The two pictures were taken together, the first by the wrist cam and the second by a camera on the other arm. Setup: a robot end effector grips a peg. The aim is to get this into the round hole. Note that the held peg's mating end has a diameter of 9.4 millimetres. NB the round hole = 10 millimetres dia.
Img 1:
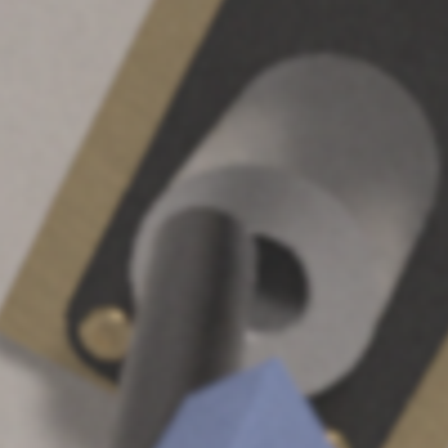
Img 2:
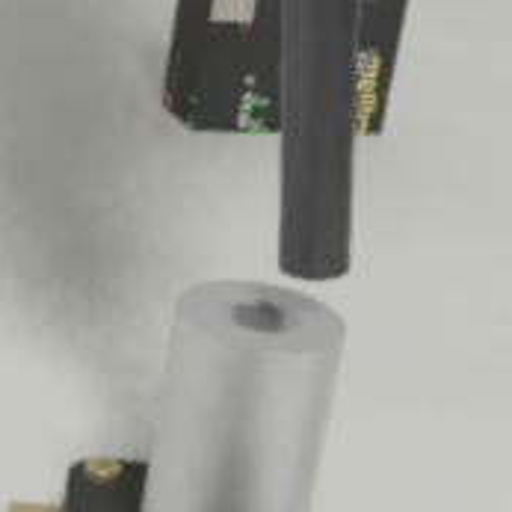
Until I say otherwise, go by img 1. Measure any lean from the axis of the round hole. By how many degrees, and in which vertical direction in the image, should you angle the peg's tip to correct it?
4° down
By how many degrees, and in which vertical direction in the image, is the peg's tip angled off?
4° up
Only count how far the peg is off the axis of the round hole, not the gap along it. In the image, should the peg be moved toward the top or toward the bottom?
Bottom
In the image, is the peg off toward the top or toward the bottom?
Top
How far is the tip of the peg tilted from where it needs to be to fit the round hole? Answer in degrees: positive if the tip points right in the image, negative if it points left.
-8°
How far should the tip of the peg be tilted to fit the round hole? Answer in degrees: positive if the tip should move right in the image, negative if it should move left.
+8°
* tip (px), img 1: (203, 255)
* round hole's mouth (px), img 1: (255, 285)
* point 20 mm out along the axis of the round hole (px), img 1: (211, 356)
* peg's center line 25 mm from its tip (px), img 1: (183, 370)
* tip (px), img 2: (314, 266)
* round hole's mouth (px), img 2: (261, 315)
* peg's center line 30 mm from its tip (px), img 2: (320, 42)
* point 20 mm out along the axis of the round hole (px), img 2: (287, 174)
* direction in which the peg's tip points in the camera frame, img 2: [0.00, 0.92, 0.39]
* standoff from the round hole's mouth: 9.1 mm
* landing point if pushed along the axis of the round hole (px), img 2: (302, 330)
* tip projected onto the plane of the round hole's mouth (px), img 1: (224, 225)
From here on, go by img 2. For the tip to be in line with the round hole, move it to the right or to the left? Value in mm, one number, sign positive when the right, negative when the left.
-5.6
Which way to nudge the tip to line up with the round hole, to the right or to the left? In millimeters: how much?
left, 5.6 mm
